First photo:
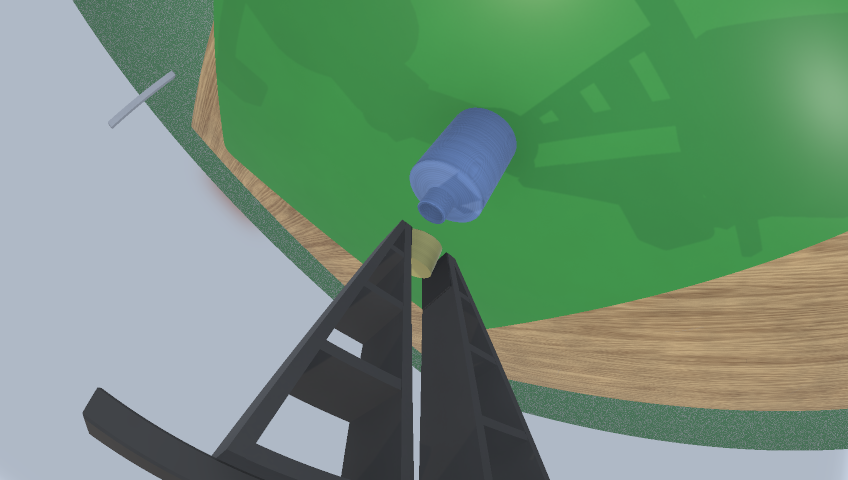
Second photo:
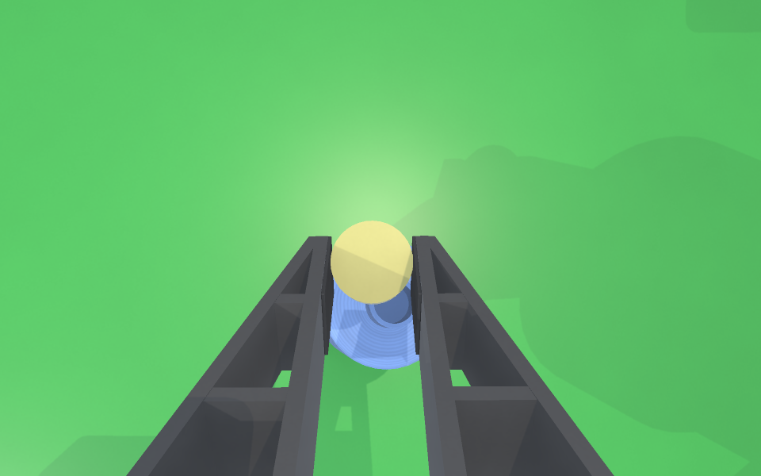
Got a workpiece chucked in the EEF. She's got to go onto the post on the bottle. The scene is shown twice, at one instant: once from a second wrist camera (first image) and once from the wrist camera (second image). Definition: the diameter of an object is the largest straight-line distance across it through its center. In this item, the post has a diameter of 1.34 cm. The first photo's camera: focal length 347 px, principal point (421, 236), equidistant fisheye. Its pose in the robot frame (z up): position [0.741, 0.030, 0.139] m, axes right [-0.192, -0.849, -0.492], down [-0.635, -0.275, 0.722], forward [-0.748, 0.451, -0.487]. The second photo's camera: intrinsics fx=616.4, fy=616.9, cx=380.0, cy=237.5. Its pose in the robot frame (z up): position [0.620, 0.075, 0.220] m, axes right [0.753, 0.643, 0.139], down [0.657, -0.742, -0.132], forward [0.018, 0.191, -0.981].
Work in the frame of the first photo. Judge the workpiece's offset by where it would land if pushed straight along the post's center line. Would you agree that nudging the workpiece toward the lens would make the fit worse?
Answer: No
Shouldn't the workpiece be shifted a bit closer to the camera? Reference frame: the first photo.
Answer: Yes
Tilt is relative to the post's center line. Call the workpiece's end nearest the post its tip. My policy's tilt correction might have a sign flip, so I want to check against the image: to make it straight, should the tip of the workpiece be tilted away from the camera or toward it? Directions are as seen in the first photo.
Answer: The tip should be tilted away from the camera.
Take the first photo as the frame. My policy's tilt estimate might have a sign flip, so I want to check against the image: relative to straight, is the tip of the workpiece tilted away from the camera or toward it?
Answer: The tip is tilted toward the camera.
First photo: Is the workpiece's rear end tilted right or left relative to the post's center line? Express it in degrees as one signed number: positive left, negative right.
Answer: -7.3
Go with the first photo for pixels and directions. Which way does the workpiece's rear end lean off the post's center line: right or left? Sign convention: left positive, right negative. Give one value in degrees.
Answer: -7.3
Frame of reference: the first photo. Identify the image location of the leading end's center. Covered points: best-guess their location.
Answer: (422, 241)
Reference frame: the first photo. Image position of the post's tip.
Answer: (430, 213)
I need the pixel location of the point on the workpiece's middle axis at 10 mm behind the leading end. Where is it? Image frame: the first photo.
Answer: (413, 260)
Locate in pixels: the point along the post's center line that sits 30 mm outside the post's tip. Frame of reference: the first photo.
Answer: (393, 267)
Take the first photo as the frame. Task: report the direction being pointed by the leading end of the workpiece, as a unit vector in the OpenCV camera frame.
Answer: [0.39, -0.80, 0.45]
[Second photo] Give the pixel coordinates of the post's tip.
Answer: (394, 302)
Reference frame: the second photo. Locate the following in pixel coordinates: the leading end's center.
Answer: (372, 266)
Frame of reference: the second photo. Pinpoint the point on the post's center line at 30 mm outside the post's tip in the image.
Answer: (416, 298)
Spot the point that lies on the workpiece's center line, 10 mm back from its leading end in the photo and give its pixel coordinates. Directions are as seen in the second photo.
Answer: (372, 262)
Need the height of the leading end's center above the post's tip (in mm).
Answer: 8
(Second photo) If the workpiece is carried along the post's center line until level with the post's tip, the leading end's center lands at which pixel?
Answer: (368, 268)
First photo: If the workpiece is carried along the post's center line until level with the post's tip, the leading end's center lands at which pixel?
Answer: (430, 228)
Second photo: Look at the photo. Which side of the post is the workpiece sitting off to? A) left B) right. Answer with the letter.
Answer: A
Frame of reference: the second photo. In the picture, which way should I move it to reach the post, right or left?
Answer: right
